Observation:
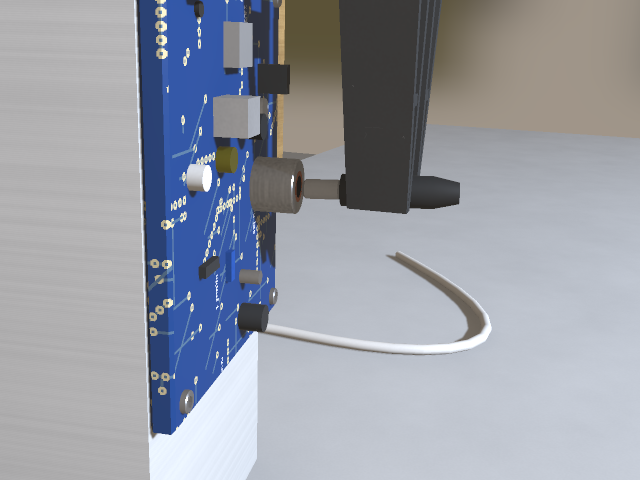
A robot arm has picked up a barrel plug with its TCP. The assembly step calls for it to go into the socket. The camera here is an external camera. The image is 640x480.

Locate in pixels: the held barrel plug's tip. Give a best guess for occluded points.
[303, 188]

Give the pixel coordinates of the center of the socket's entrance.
[298, 186]

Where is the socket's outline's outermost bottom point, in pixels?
[298, 197]

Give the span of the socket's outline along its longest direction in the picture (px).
22

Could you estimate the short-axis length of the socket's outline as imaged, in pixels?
5

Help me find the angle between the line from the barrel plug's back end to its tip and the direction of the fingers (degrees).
87

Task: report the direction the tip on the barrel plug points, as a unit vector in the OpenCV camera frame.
[-0.98, -0.04, 0.22]

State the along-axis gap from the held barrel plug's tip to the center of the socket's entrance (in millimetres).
1

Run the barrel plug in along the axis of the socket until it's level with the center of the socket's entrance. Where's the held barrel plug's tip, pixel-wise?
[299, 188]

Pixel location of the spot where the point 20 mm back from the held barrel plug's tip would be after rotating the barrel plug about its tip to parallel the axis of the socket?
[374, 193]
